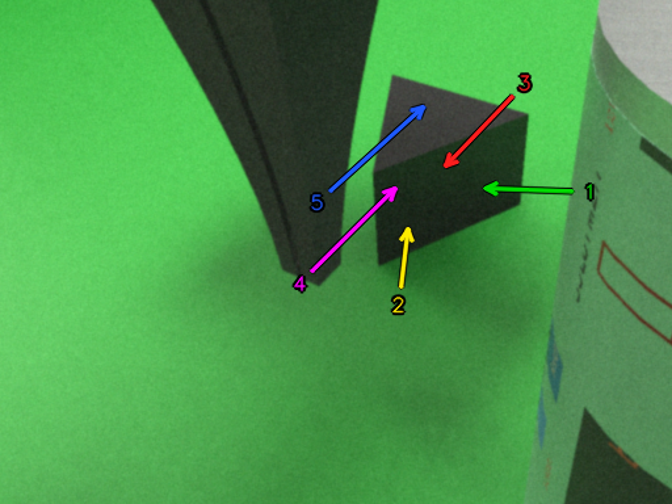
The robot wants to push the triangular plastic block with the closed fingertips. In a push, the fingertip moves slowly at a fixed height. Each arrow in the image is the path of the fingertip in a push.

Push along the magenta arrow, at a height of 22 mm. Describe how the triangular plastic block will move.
It slides along with almost no turn.
